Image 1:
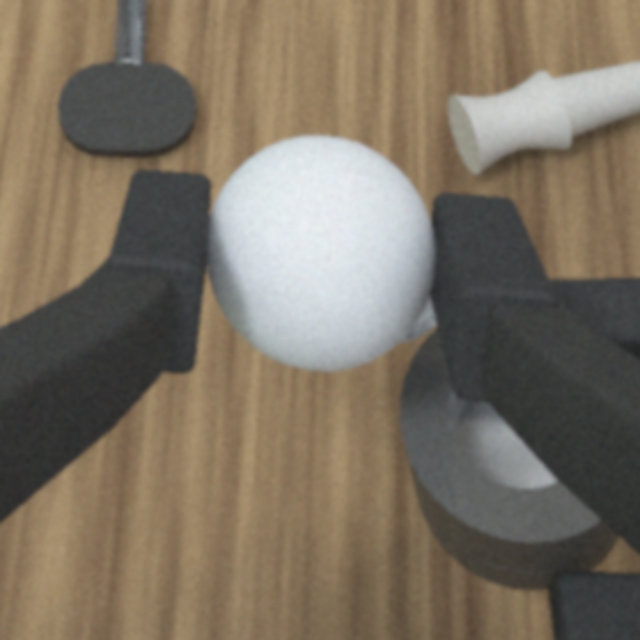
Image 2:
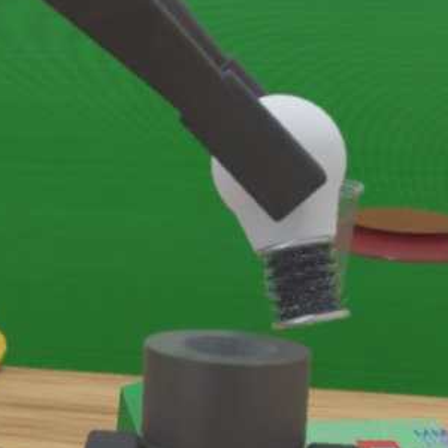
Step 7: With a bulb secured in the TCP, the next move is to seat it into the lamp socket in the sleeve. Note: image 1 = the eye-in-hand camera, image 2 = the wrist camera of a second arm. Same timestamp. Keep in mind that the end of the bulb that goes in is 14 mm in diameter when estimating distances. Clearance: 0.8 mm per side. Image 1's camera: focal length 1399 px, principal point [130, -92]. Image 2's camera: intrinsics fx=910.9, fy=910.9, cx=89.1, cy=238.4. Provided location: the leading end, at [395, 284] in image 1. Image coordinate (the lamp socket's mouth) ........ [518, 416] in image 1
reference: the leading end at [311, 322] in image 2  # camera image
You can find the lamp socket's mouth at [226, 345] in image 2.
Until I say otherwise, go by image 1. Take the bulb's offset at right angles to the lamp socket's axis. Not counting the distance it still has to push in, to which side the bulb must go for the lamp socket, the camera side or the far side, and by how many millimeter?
To the camera side, 15.3 mm.
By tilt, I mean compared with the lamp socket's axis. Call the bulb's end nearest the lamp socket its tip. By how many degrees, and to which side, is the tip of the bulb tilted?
13° to the right
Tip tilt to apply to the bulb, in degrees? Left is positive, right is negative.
+13°
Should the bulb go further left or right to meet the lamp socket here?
right
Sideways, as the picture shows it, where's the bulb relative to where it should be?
Too far left
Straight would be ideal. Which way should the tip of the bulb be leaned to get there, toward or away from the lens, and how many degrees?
Toward the lens, 13°
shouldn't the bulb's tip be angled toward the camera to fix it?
yes
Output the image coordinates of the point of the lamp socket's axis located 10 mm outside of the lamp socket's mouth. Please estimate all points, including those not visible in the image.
[518, 389]
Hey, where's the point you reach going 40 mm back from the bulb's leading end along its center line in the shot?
[283, 235]
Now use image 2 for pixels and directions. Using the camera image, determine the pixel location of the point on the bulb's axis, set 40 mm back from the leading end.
[265, 102]
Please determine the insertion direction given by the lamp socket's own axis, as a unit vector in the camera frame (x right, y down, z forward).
[-0.04, 1.00, 0.09]
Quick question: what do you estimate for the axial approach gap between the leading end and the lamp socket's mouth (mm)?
2.3 mm
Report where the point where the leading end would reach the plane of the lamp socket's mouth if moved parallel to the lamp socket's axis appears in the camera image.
[310, 335]
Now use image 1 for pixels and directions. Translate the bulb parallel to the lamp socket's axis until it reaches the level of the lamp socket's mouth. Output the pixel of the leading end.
[396, 291]
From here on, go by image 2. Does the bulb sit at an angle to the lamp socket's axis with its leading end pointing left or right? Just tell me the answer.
right
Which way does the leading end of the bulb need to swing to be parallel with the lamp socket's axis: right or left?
left
